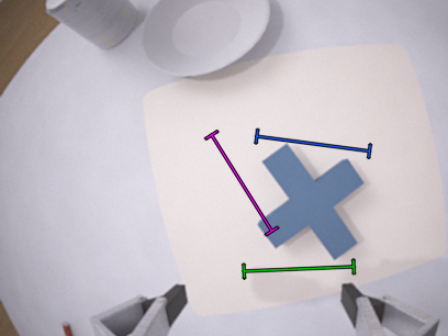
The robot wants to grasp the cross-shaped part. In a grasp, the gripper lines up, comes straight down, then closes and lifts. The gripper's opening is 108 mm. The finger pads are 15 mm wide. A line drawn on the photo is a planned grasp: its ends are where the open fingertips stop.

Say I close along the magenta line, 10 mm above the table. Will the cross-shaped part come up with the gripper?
No
